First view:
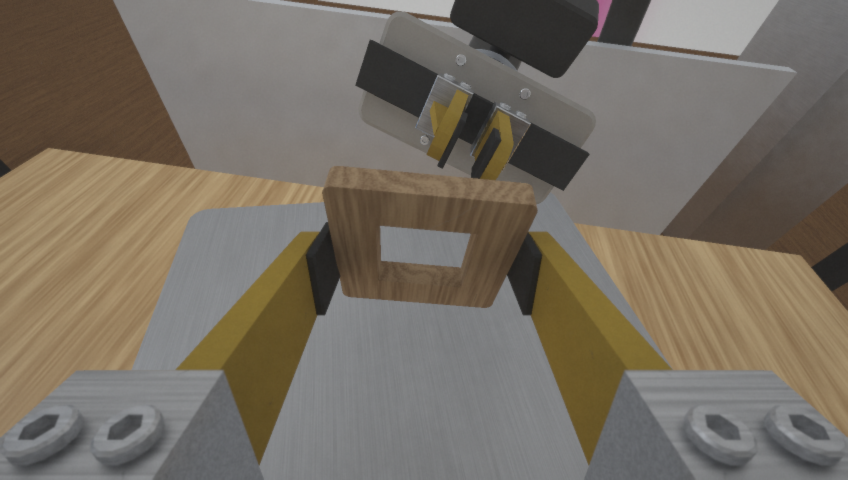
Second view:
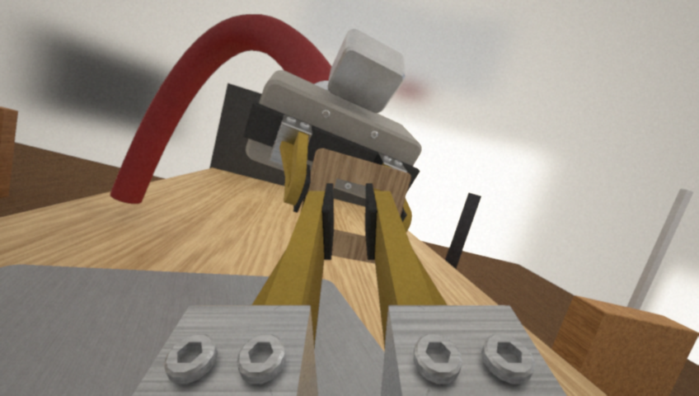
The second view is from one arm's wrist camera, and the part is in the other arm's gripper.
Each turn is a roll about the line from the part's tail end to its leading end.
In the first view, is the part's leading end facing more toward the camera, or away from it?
Away
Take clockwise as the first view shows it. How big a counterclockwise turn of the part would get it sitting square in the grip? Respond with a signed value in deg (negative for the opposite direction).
+5
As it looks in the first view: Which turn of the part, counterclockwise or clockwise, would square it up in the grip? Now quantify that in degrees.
Counterclockwise, 5°
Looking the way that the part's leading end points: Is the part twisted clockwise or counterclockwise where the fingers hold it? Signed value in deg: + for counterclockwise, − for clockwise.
-5
